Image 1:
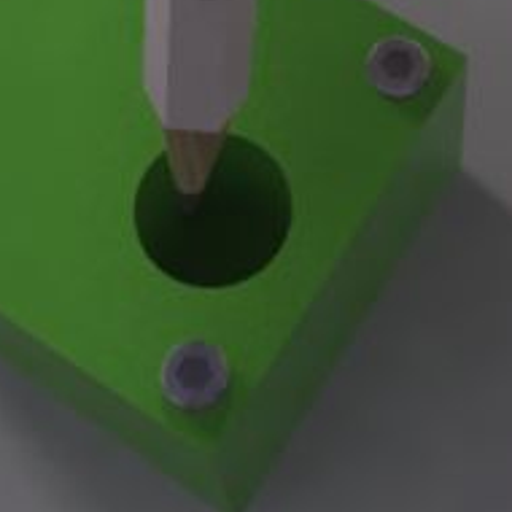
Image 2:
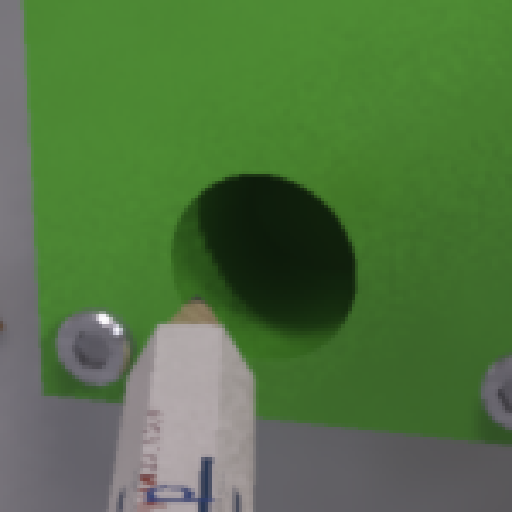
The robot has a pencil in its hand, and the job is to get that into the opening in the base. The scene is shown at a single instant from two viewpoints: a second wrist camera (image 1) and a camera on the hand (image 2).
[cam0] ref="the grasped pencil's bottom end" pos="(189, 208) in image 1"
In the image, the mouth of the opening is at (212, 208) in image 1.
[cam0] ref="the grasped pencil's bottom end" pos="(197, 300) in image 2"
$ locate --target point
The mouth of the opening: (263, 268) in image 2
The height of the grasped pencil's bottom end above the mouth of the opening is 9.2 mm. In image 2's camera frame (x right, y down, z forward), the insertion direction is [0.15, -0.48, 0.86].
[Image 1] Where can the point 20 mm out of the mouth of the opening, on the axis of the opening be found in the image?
(194, 140)
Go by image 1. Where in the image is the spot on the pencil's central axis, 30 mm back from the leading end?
(199, 26)
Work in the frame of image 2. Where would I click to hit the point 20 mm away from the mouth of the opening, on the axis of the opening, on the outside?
(200, 341)
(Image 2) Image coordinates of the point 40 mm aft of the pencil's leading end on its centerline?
(184, 470)
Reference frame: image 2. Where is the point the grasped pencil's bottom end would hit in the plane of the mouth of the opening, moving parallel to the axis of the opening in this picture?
(226, 268)
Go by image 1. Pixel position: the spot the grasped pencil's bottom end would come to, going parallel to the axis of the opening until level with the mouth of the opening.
(197, 237)
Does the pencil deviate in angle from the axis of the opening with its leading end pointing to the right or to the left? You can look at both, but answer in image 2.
Left
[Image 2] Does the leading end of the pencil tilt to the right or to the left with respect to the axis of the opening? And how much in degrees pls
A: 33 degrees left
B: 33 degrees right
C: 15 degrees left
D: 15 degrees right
C
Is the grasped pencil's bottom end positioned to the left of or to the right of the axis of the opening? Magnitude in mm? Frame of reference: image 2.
Left, 3.4 mm
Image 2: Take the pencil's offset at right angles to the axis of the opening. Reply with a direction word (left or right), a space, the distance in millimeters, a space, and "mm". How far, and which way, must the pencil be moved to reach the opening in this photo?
right 3.4 mm
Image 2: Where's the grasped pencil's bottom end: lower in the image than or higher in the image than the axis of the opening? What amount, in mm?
Lower, 0.2 mm
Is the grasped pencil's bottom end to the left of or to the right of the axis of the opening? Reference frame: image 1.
Left
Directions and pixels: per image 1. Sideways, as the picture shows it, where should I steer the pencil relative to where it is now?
Further right
